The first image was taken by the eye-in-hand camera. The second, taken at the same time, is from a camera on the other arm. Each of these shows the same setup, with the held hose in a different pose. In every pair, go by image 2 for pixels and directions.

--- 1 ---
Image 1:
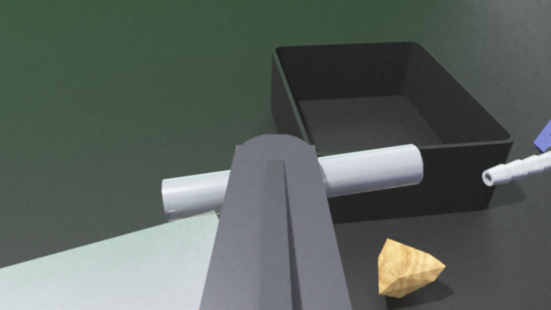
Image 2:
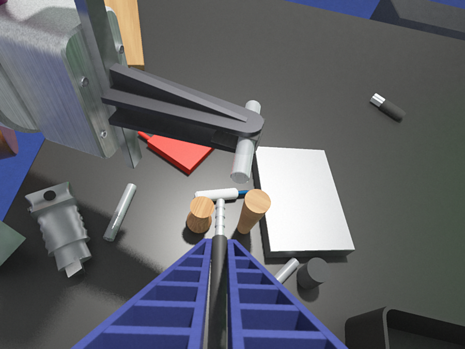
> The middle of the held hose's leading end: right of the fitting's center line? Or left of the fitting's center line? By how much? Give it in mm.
right, 8.2 mm
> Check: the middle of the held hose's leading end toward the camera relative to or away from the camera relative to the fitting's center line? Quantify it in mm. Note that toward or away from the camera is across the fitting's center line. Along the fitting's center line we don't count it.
away, 0.3 mm
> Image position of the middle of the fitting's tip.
(220, 200)
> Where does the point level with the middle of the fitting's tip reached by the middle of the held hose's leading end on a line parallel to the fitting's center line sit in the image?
(240, 201)
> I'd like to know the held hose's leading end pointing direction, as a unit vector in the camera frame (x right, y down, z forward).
[-0.15, 0.75, -0.64]
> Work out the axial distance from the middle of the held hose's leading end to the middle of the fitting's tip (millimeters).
12.0 mm

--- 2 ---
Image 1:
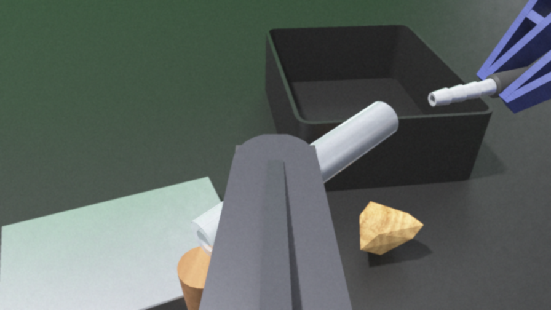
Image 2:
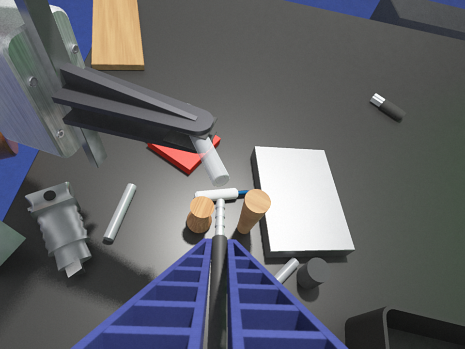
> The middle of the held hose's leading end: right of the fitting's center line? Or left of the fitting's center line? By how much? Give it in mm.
right, 0.2 mm
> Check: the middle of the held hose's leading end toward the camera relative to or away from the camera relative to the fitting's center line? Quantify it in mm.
away, 2.6 mm
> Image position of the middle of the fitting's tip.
(220, 200)
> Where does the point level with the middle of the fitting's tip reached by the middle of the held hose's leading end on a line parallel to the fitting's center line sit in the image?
(220, 204)
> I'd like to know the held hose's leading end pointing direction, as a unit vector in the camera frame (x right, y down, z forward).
[0.40, 0.73, -0.55]
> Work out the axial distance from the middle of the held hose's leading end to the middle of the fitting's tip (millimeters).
12.1 mm

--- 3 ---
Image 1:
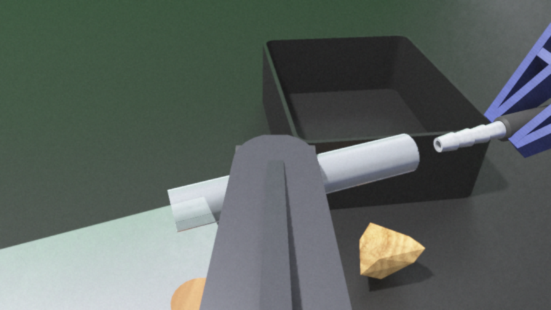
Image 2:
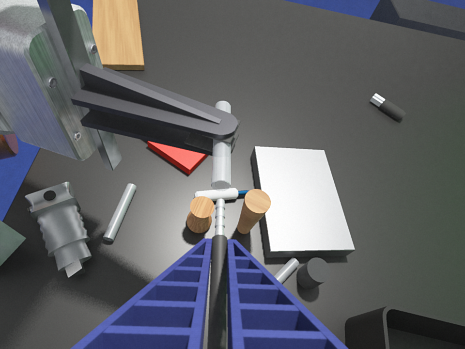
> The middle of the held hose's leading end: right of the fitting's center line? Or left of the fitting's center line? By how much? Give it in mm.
0.0 mm
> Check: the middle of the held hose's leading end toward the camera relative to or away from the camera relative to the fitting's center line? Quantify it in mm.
0.0 mm
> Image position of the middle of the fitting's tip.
(220, 200)
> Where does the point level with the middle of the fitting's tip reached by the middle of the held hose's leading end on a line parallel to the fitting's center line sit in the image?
(220, 200)
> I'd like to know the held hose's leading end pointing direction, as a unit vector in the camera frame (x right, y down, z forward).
[0.01, 0.79, -0.61]
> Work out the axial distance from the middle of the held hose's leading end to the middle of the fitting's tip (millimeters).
7.4 mm

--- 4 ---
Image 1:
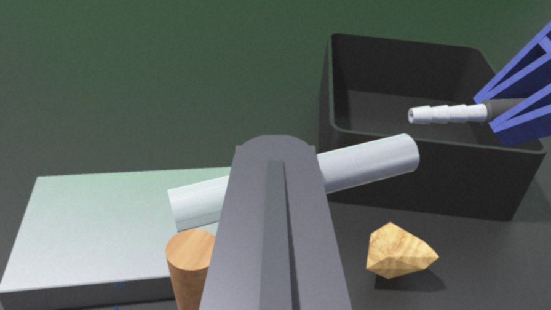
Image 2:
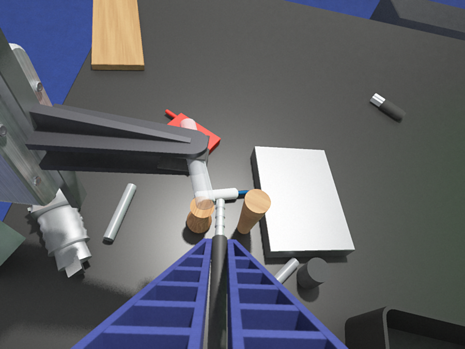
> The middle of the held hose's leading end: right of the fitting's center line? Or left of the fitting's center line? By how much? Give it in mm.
left, 6.1 mm
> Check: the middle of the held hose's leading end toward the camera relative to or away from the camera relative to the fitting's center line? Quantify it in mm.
away, 5.4 mm
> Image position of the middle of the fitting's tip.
(220, 200)
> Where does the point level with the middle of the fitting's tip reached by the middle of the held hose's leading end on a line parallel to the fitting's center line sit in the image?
(205, 206)
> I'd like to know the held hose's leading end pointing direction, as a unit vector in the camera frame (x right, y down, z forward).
[0.25, 0.77, -0.59]
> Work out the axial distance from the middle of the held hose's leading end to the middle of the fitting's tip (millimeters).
1.1 mm

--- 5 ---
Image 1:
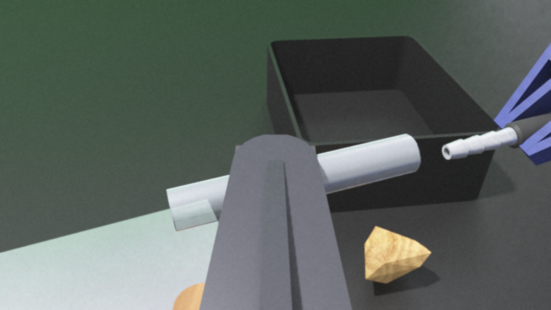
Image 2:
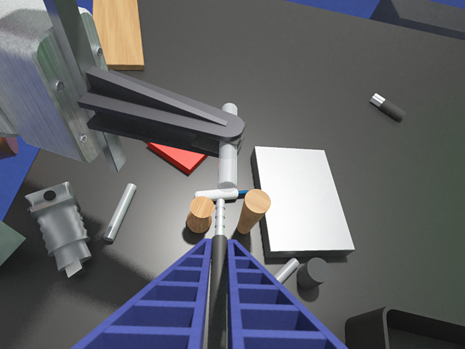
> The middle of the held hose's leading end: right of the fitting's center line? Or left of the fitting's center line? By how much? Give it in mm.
right, 2.7 mm
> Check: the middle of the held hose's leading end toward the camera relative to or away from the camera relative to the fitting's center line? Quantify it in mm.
away, 0.5 mm
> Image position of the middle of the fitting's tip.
(220, 200)
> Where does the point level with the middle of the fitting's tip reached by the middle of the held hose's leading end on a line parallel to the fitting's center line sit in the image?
(226, 201)
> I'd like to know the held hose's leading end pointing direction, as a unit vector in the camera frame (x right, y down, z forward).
[-0.01, 0.79, -0.62]
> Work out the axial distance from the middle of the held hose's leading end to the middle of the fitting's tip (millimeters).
7.2 mm
